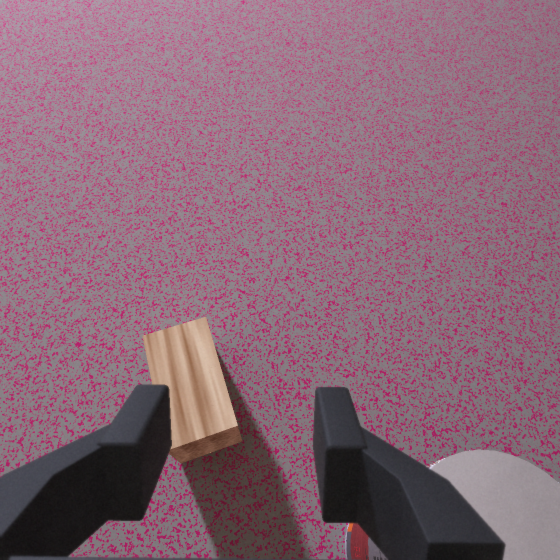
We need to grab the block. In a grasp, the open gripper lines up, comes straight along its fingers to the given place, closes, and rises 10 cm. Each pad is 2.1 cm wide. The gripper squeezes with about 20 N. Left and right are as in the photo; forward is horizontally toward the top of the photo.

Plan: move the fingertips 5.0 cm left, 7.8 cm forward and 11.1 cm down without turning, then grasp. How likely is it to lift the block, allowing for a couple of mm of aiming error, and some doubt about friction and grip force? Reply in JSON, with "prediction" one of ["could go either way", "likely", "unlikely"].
{"prediction": "unlikely"}

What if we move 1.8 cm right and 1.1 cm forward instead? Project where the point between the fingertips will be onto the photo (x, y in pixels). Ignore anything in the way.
(295, 386)
